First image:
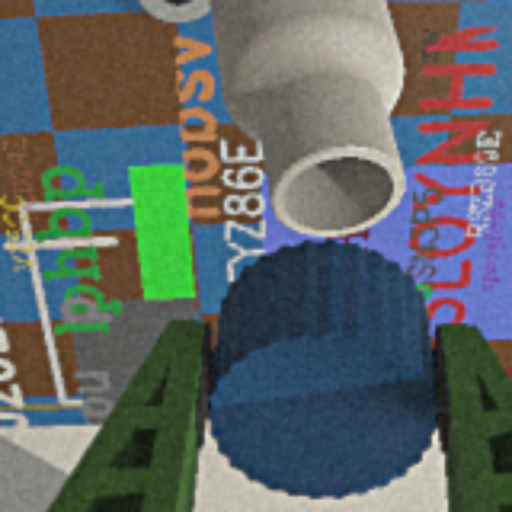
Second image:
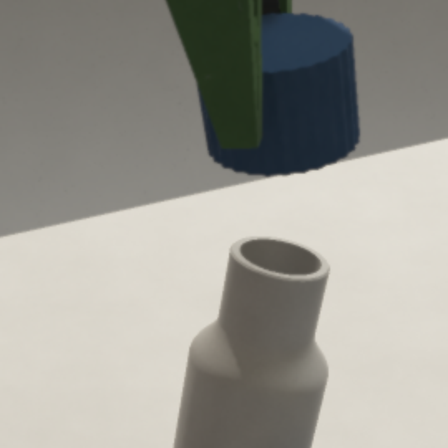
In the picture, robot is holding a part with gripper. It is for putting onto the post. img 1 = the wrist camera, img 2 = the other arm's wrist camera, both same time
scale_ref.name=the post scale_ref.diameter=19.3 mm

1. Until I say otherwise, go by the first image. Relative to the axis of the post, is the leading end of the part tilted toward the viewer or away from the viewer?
away
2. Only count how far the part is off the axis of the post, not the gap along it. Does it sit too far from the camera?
No.
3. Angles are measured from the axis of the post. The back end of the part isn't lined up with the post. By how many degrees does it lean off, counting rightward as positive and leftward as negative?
-7°
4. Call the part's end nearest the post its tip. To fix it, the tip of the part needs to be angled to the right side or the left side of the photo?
It needs to be angled to the left side.
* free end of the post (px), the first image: [338, 195]
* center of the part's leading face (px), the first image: [323, 325]
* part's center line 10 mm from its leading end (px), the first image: [323, 378]
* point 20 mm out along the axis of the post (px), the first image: [363, 309]
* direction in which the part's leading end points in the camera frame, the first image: [0.01, -0.59, 0.81]
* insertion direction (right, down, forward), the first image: [-0.16, -0.78, 0.60]
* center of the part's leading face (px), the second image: [284, 141]
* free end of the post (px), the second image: [280, 256]
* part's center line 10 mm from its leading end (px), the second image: [277, 85]
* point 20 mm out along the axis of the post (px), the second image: [301, 156]
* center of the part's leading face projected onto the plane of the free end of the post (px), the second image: [260, 264]
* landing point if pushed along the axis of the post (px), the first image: [297, 185]
